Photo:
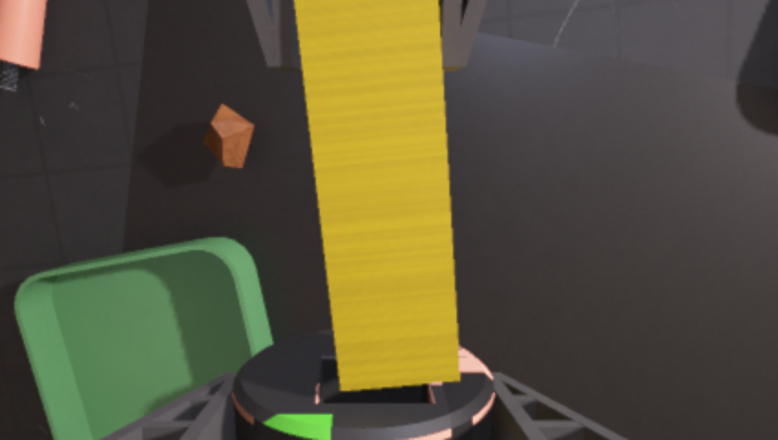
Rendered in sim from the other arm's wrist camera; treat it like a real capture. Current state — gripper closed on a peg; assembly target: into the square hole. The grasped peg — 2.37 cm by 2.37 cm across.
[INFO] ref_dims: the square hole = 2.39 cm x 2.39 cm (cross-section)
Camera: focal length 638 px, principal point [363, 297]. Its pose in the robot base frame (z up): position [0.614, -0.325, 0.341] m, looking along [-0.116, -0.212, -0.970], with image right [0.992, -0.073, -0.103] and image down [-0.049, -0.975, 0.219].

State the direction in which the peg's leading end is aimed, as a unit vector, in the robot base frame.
[0.02, -1.00, -0.09]

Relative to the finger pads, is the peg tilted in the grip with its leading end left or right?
right

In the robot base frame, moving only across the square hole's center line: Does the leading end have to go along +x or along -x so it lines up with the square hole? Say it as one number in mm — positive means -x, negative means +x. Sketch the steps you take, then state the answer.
Move right ≈ -5.2 mm, along [0.99, -0.08, -0.07]
Move to the far side ≈ 2.1 mm, along [-0.06, 0.09, -0.99]
x: -5.2 × 0.99 + 2.1 × -0.06 = -5.3 mm
Final answer: 5.3

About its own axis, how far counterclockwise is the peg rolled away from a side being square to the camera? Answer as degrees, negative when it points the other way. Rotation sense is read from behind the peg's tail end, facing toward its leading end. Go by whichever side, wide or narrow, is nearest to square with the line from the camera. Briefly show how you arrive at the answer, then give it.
Across its leading end, its midline runs from [342, 367] to [452, 357]
Square to the camera, that would run from [342, 366] to [452, 357]
So it's rolled about 1° counterclockwise
Final answer: 1

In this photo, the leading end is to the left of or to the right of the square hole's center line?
right

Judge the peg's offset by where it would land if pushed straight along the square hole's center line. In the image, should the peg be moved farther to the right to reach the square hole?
No

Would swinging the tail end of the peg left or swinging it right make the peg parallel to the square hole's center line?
right

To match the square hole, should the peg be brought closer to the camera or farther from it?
Farther

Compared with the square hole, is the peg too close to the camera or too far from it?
Too close

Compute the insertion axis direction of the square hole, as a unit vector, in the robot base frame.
[-0.08, -0.99, -0.08]

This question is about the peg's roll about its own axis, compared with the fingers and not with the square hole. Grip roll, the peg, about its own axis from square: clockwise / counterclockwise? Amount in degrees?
0°

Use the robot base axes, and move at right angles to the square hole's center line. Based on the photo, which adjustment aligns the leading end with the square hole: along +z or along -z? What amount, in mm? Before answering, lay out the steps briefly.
Move right ≈ -5.2 mm, along [0.99, -0.08, -0.07]
Move to the far side ≈ 2.1 mm, along [-0.06, 0.09, -0.99]
z: -5.2 × -0.07 + 2.1 × -0.99 = -1.7 mm
Final answer: 1.7 mm -z
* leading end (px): [397, 362]
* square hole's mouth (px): [373, 377]
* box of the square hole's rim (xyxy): [315, 356, 433, 402]
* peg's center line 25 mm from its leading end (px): [387, 249]
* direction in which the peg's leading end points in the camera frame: [0.10, 0.95, 0.30]
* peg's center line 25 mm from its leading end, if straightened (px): [399, 248]
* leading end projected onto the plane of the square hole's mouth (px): [397, 381]
